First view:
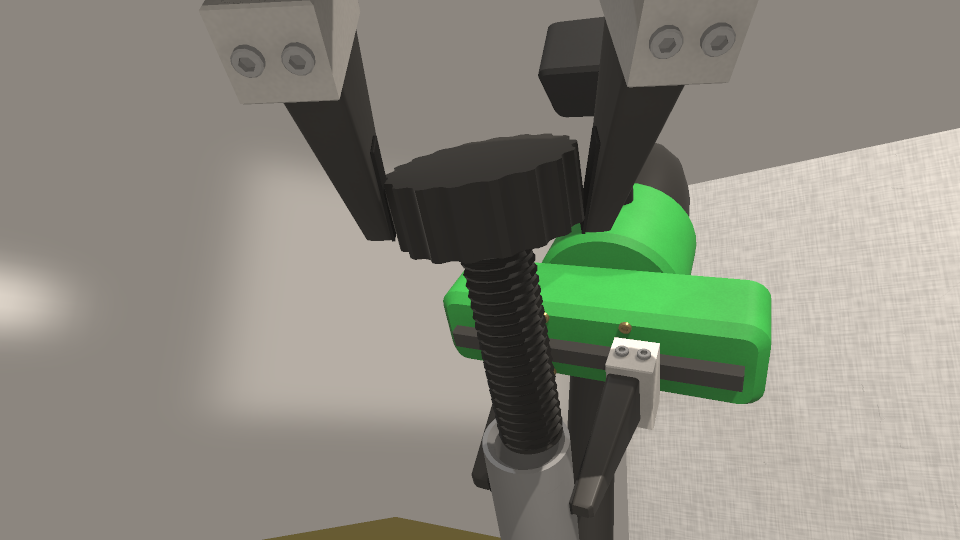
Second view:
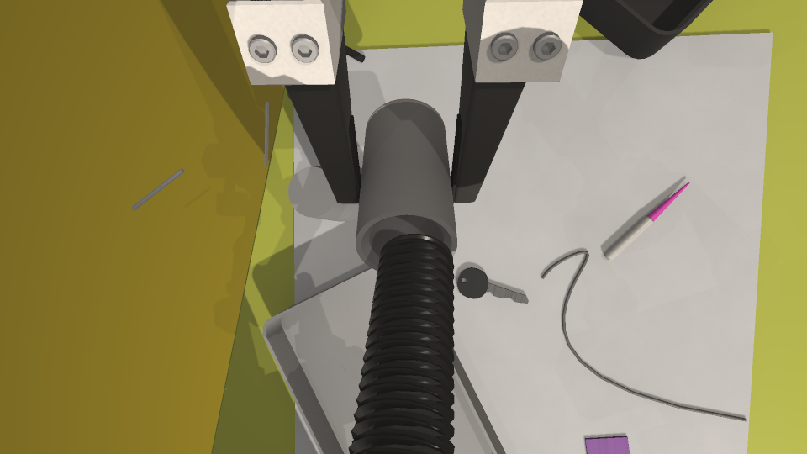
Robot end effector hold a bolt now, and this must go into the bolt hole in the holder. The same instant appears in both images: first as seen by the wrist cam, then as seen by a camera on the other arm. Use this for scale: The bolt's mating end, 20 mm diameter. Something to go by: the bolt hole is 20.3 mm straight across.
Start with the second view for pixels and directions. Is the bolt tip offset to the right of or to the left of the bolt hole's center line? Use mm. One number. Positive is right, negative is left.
2.6
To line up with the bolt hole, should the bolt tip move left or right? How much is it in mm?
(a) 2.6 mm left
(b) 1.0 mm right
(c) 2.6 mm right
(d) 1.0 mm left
a
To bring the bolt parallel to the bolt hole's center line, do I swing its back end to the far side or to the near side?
Far side
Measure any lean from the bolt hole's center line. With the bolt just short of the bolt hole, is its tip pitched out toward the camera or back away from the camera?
Back away from the camera
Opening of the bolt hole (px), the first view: (525, 438)
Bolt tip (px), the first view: (531, 433)
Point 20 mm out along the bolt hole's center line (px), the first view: (518, 389)
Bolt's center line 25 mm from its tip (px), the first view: (518, 364)
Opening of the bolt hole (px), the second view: (406, 246)
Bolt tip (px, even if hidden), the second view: (416, 258)
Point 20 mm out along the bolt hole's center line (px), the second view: (407, 310)
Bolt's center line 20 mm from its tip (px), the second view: (411, 321)
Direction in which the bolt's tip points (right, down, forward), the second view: [0.08, -0.69, 0.72]
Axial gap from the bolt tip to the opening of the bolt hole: 3.6 mm
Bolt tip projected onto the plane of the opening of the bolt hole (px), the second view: (416, 247)
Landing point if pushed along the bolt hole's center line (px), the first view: (532, 441)
